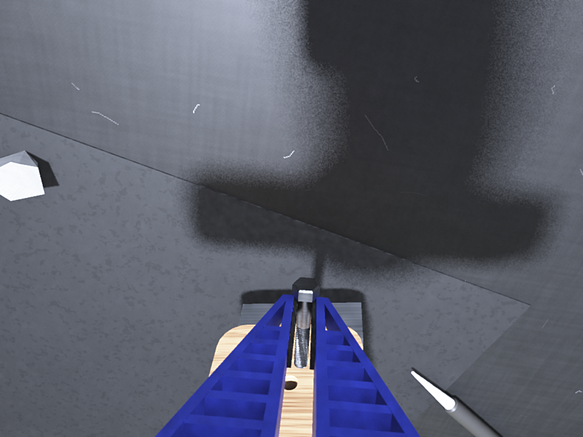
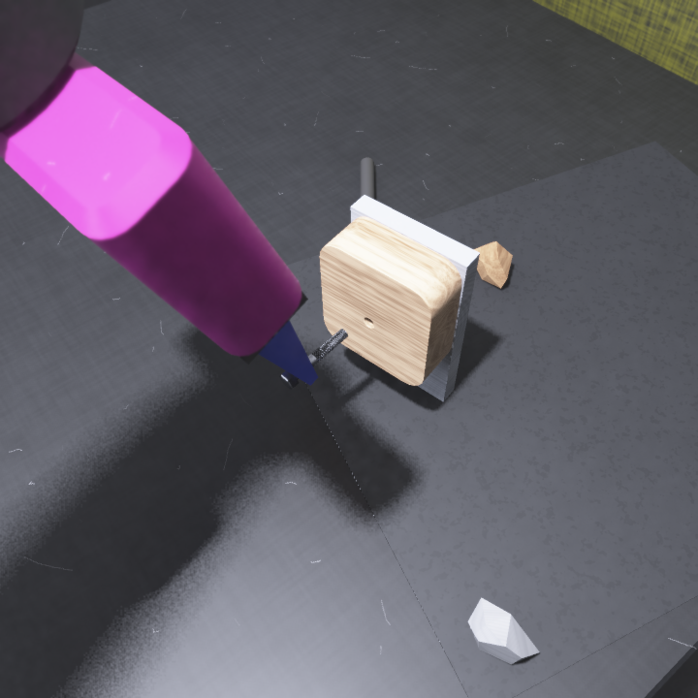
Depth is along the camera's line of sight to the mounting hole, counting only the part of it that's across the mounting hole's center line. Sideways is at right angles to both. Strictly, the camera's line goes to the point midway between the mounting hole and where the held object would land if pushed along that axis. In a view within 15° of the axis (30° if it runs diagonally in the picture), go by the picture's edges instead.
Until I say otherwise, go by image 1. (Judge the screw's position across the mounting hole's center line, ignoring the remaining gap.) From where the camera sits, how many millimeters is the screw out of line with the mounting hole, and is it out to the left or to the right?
5 mm, to the right
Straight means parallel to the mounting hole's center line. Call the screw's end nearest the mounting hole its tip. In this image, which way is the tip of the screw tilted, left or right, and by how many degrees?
Left, 8.7 degrees
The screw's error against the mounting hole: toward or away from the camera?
Toward
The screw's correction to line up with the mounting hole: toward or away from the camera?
Away
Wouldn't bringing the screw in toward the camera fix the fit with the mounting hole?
No
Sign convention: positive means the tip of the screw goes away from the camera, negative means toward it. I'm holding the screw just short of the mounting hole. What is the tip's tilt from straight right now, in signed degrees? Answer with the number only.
-4.0
